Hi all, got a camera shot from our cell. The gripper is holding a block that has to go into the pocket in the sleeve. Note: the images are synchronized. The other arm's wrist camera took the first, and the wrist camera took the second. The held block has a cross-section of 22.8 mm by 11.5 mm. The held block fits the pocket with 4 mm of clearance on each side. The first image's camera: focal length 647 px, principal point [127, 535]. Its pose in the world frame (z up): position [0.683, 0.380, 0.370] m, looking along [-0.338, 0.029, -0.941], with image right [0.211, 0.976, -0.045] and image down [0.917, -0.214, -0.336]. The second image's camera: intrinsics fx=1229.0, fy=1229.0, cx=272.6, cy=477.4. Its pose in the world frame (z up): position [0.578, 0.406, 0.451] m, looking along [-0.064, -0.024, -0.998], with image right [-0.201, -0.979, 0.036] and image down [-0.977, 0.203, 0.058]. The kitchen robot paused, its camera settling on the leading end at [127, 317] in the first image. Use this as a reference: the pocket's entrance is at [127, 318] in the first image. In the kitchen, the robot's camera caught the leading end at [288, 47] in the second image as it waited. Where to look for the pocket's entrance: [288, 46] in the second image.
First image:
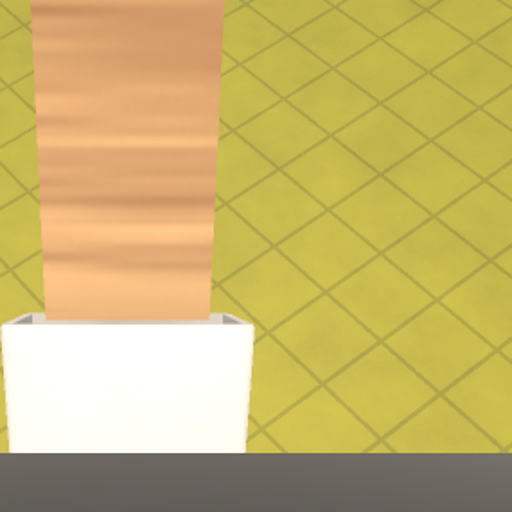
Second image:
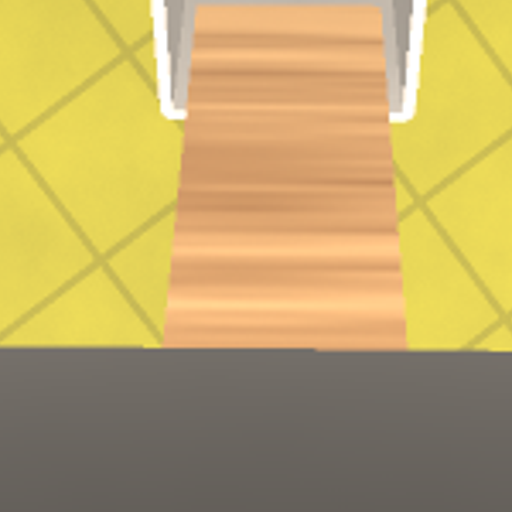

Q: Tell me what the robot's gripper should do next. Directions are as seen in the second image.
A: It's lined up and straight, so slide it straight in.
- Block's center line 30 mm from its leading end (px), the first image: [127, 74]
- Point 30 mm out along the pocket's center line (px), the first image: [127, 75]
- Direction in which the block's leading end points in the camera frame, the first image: [0.00, 0.92, 0.39]
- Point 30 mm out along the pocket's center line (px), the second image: [286, 195]
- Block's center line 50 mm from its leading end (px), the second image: [285, 320]
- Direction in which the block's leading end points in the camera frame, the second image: [0.01, -0.77, 0.63]
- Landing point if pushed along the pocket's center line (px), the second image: [288, 46]
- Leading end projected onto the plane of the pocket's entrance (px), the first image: [127, 318]

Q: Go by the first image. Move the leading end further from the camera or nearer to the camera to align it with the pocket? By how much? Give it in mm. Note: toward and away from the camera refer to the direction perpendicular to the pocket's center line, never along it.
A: 0 mm
